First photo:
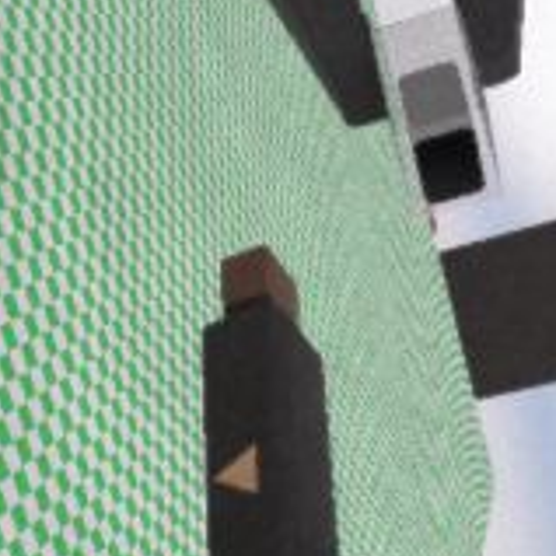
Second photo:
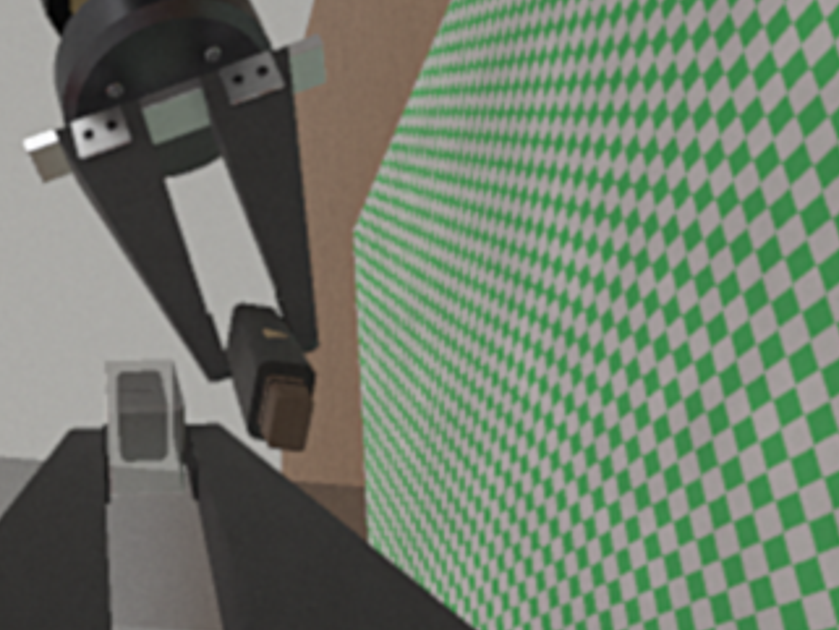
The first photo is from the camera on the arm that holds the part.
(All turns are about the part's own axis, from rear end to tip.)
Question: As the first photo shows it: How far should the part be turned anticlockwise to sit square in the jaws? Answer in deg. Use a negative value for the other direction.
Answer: -27
